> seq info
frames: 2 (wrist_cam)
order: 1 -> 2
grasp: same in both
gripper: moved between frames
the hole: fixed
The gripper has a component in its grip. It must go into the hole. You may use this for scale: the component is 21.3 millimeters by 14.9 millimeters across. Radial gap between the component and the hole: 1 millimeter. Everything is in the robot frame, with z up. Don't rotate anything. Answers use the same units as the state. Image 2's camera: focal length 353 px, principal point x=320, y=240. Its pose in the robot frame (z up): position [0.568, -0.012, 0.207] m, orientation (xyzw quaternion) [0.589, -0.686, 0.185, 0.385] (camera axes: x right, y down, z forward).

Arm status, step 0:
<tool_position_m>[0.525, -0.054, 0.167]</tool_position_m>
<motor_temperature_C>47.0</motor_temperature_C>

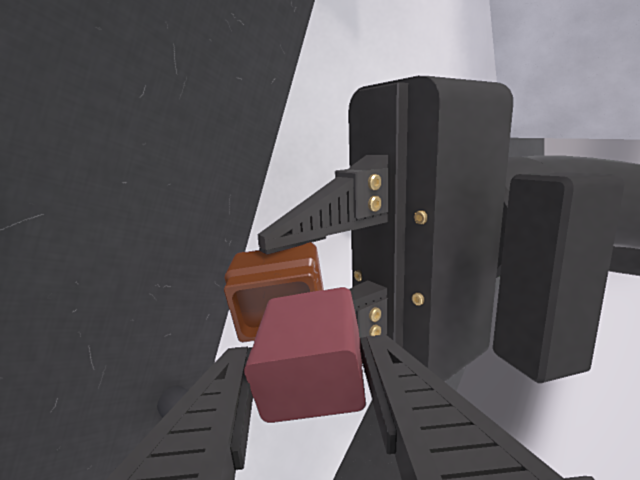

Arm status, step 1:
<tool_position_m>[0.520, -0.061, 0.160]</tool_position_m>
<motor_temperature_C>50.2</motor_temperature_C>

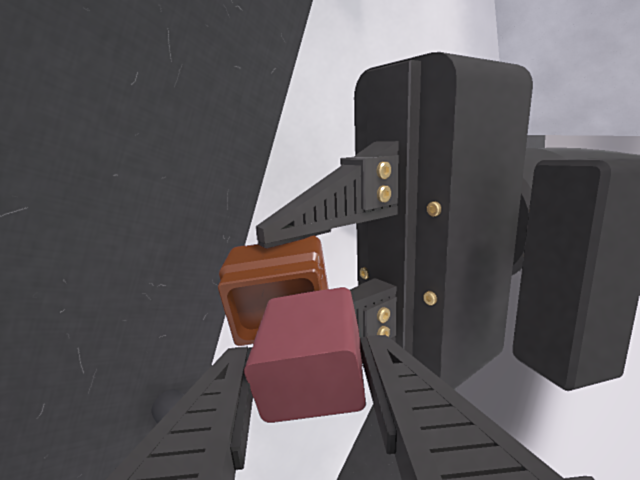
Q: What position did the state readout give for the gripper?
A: [0.520, -0.061, 0.160]
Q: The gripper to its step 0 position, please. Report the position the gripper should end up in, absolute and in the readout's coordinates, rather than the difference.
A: [0.525, -0.054, 0.167]
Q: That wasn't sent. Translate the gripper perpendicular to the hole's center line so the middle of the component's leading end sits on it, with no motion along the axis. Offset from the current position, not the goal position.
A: [-0.001, 0.007, -0.008]
